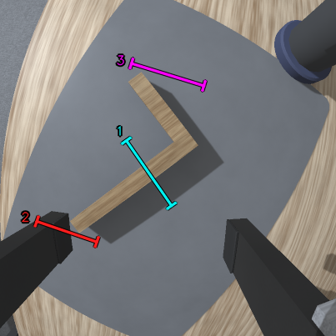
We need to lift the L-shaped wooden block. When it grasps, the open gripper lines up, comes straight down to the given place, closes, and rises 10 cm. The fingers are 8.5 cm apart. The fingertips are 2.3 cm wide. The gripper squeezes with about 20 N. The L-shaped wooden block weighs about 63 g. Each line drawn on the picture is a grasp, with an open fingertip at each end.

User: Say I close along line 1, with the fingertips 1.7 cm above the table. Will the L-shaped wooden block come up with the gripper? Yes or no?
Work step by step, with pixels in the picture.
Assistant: Open fingertips: (126, 140) and (171, 205)
Way in: clear.
The fingers overlap it by 0.7 cm from their tips.
Width at the pads: 1.8 cm
Once gripped, the pads press on it head-on.
Weight: about 63 g
Center of mass: (138, 160), 1.6 cm horizontally from the middle of where it's gripped
The pads can hold that.
Answer: Yes
